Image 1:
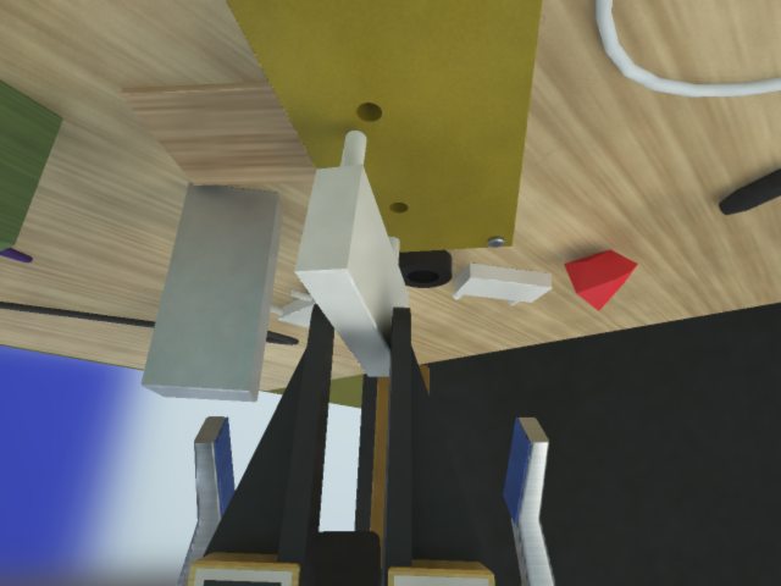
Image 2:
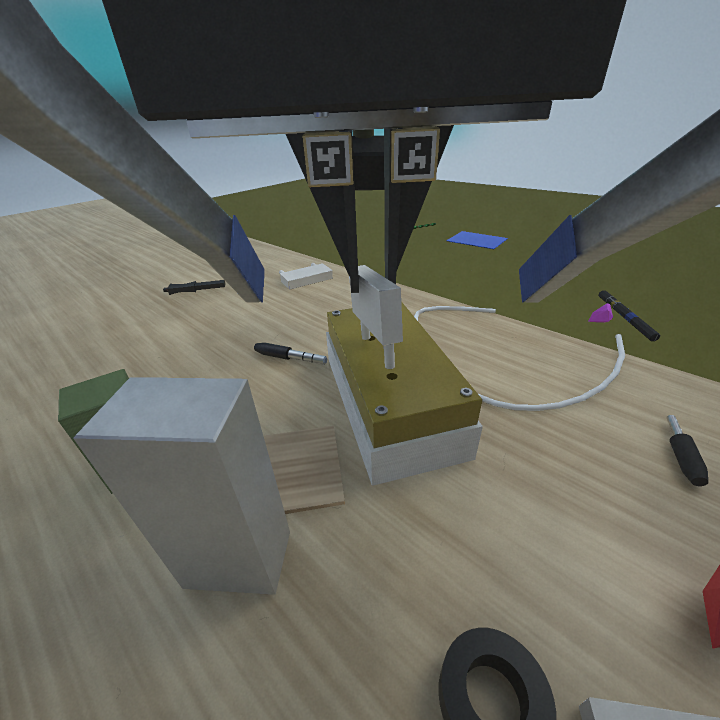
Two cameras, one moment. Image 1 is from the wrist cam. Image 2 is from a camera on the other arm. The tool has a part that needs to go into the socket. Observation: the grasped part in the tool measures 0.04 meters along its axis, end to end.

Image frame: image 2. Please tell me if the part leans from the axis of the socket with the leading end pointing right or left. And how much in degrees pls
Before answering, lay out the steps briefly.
Leading end at x=377, y=352
30 mm back along its center line: x=372, y=296
If it were straight, that would be at x=376, y=299
The difference has a component of 3.7 px left
At about 2.09 px/mm, that's 3.7 / 2.09 = 1.8 mm
Its rear end leans asin(1.8 / 30) = 3° that way, so its leading end points right
So: right, 3°
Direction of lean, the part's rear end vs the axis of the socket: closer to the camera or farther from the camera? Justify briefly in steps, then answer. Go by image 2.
Leading end at x=377, y=352
30 mm back along its center line: x=372, y=296
If it were straight, that would be at x=376, y=299
The difference has a component of 3.9 px farther from the camera
At about 0.92 px/mm, that's 3.9 / 0.92 = 4.2 mm
Its rear end leans asin(4.2 / 30) = 8° that way, so its leading end points closer to the camera
So: farther
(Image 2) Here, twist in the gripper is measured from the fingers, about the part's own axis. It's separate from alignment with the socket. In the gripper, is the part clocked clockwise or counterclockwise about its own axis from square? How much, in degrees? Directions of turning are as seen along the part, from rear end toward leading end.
counterclockwise, 15°
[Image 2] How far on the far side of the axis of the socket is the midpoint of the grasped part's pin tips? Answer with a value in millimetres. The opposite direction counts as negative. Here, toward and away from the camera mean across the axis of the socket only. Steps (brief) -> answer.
Image 2: leading end at x=377, y=352, socket at x=380, y=355
Image 1: leading end at x=376, y=195, socket at x=386, y=167
Let g be the gap along the axis, d the offset away from image 2's camera, and s the offset to the right in image 2
s ≈ -1.8 mm
In image 2 it looks 1.9 mm out along the axis: 0.82 g + 0.57 d = 1.9
In image 1 it looks 7.2 mm out along the axis: 0.8 g - 0.6 d + 0.04 s = 7.2
Solving: g = 5.6 mm, d = -4.7 mm
So: -4.7
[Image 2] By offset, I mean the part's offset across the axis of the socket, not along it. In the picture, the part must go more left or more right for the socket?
More right
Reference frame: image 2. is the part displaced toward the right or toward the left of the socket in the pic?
toward the left
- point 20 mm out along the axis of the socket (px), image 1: x=382, y=236
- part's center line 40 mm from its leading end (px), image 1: x=359, y=335
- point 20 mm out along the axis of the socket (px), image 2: x=380, y=323
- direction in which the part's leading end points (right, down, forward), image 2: [0.09, 0.88, 0.46]
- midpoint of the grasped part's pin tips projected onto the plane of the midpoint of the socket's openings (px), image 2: x=377, y=360
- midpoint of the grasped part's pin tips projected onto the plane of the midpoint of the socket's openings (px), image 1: x=377, y=177
